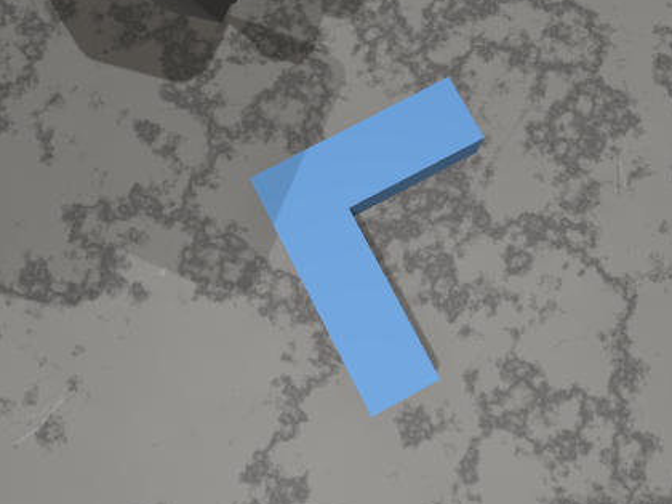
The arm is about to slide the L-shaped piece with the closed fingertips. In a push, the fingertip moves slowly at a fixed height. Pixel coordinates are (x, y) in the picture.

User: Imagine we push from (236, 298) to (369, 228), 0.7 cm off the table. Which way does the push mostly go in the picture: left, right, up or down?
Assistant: right

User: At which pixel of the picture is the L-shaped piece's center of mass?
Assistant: (364, 229)

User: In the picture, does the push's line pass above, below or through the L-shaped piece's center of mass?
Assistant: Through it

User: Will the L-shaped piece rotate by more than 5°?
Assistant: No.
